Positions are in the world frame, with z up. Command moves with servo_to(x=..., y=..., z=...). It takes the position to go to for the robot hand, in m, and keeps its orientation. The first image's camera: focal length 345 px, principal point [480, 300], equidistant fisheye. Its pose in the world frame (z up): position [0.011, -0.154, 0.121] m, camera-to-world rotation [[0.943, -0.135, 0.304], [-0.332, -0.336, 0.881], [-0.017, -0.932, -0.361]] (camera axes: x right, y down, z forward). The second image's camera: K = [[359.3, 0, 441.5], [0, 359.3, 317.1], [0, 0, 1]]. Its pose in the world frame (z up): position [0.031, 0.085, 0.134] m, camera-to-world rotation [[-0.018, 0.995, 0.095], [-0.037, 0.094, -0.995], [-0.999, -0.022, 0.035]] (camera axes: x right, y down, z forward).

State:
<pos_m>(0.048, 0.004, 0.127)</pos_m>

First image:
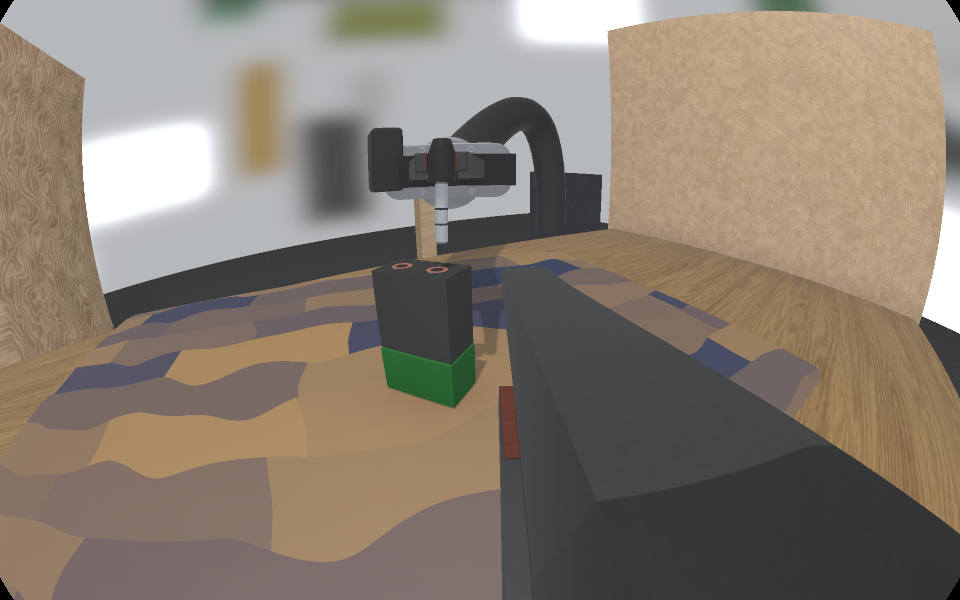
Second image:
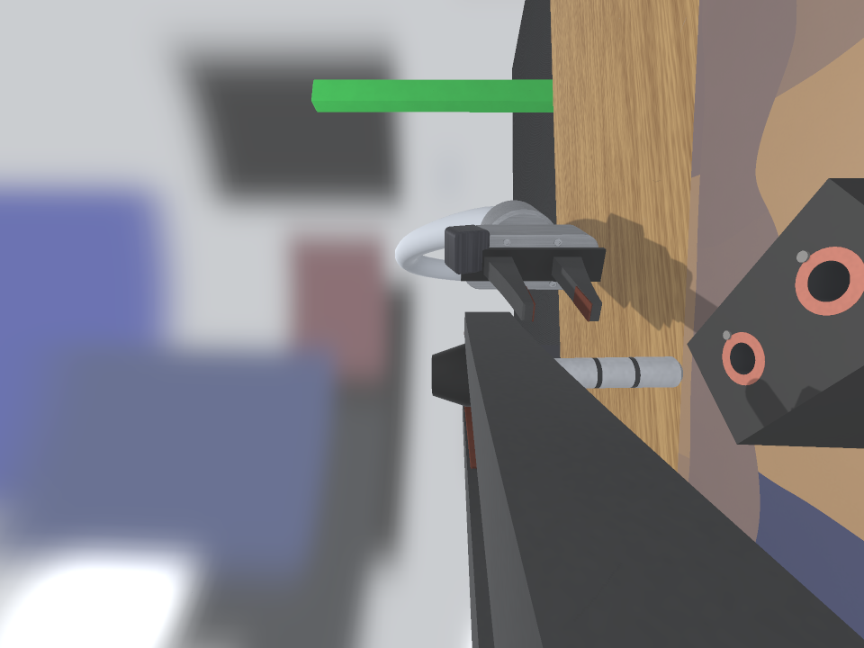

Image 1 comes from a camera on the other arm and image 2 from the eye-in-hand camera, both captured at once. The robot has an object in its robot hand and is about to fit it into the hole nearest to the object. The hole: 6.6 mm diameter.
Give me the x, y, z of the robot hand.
(0.048, 0.004, 0.127)

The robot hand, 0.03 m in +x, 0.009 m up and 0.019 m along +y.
servo_to(x=0.078, y=0.023, z=0.136)
